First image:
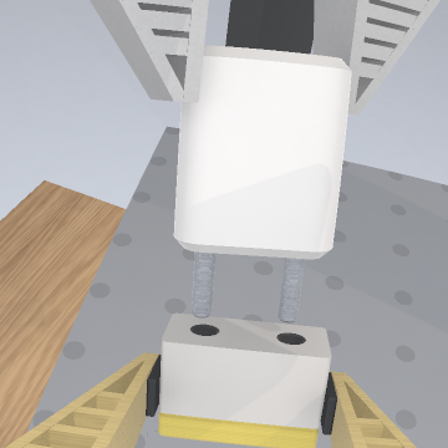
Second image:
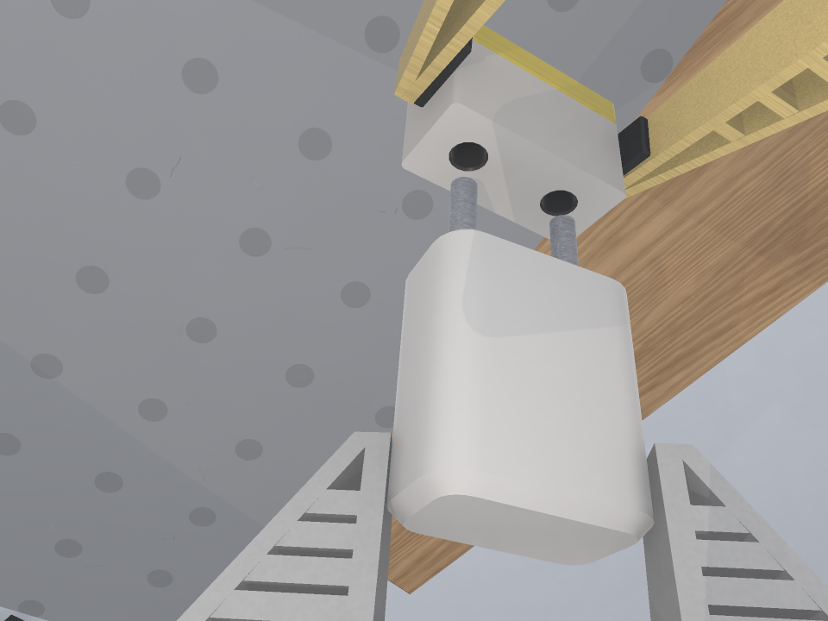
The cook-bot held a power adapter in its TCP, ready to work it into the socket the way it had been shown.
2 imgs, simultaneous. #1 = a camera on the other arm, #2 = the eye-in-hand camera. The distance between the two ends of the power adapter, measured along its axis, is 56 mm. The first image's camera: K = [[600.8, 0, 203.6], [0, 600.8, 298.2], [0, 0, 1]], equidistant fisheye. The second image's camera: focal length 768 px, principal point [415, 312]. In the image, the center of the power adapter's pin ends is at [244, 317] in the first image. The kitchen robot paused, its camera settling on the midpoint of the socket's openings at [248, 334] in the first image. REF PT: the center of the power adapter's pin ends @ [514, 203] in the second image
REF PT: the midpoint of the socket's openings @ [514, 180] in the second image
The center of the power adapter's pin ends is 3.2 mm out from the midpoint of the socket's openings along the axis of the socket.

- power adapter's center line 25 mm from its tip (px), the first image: [254, 205]
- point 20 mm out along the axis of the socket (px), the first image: [256, 245]
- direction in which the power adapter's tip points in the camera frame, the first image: [-0.07, 0.94, 0.34]
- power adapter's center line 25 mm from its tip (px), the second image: [516, 326]
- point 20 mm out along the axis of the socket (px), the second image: [516, 274]
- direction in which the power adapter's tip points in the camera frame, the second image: [0.06, -0.82, 0.57]
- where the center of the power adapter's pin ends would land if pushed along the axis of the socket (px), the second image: [513, 189]
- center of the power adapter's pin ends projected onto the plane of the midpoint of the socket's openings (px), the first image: [243, 330]

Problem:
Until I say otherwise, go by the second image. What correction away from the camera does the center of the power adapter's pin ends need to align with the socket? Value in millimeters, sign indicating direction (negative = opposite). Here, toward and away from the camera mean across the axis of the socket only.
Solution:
-2.0

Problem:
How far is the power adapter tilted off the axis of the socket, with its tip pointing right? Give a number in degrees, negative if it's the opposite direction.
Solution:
0.0

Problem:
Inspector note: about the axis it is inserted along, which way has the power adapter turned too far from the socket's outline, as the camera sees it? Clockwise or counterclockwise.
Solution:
counterclockwise

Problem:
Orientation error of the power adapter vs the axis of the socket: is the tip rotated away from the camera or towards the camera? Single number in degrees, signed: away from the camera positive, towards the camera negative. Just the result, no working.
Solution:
0.0

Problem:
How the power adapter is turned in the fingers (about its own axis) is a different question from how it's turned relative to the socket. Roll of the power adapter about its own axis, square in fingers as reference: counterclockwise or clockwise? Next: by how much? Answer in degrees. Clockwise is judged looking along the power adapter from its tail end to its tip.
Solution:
26.9° clockwise
